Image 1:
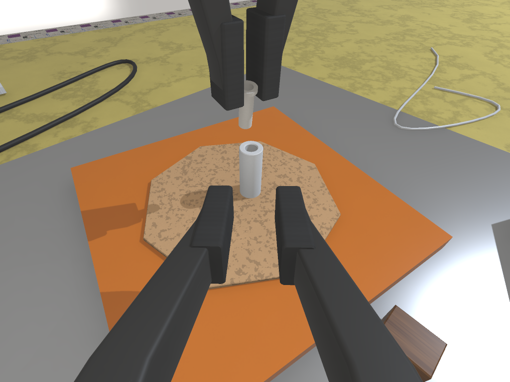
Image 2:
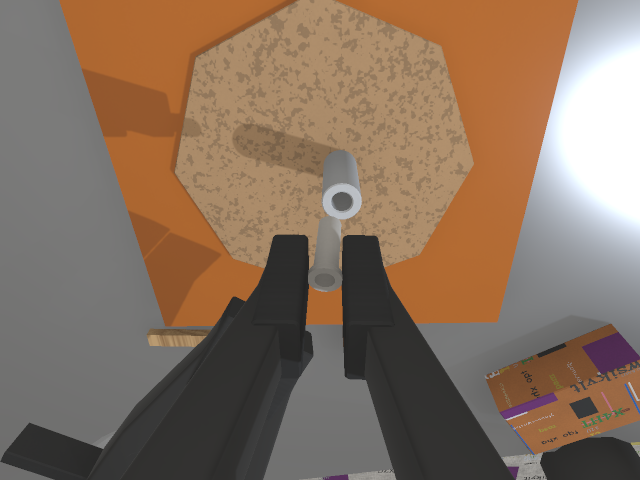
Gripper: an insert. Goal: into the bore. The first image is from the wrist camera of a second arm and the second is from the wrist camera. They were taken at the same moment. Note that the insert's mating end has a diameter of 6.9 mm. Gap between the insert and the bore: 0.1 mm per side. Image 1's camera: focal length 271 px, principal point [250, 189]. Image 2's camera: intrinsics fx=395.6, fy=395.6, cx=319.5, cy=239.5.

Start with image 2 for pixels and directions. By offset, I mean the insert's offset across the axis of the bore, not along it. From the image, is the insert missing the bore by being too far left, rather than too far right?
Yes

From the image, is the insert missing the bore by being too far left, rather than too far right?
Yes

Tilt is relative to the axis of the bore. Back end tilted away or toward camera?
away

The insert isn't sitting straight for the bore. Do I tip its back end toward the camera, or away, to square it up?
Toward

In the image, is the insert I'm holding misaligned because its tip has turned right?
Yes
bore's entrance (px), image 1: [251, 147]
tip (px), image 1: [245, 124]
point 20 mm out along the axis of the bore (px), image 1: [251, 115]
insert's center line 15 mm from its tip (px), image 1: [246, 100]
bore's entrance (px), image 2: [341, 202]
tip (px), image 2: [330, 224]
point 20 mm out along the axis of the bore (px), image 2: [342, 231]
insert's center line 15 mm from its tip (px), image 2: [326, 259]
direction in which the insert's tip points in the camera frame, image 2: [0.08, -0.68, 0.73]
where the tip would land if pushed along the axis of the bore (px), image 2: [330, 202]
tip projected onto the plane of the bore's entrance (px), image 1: [245, 149]

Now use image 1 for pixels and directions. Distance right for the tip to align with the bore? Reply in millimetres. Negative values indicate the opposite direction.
3.4

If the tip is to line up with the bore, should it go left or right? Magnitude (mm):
3.4 mm right
